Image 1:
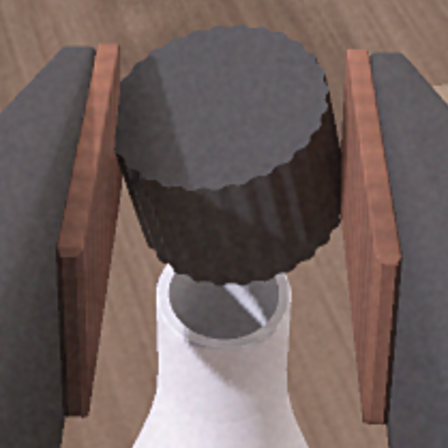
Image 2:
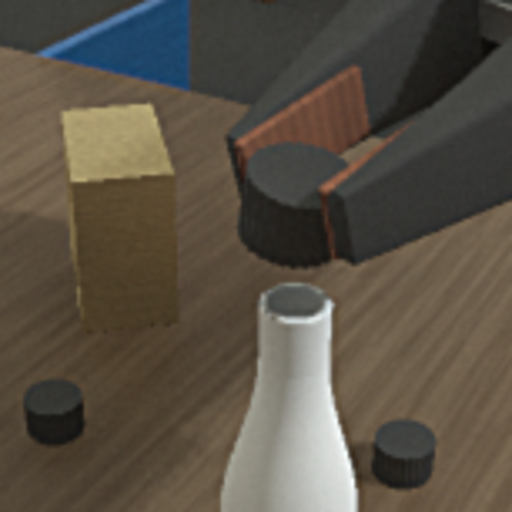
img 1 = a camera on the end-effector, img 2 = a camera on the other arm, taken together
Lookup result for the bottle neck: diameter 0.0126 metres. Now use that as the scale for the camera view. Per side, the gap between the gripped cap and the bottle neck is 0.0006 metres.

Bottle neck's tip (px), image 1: (223,292)
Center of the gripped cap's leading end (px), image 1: (242,198)
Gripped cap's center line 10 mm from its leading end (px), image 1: (221,120)
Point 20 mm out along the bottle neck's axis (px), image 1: (226,145)
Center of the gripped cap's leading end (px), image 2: (290,233)
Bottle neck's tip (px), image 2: (295,302)
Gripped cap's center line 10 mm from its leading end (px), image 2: (300,184)
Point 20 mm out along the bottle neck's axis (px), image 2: (299,199)
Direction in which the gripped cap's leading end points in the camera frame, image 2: [-0.15, 0.78, 0.61]
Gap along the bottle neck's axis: 13.0 mm
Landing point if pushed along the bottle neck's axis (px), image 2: (288,298)
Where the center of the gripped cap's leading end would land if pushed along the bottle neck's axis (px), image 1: (240,290)
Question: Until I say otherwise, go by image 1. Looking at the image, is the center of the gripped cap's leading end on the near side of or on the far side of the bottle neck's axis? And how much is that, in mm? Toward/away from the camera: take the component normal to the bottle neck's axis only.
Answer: Far side, 0.3 mm
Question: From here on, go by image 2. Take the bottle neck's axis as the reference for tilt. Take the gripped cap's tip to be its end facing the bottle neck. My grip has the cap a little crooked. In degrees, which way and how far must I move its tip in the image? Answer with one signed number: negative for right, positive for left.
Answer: -8°
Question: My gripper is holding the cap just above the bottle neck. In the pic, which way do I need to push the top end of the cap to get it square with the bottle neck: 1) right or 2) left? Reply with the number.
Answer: 2
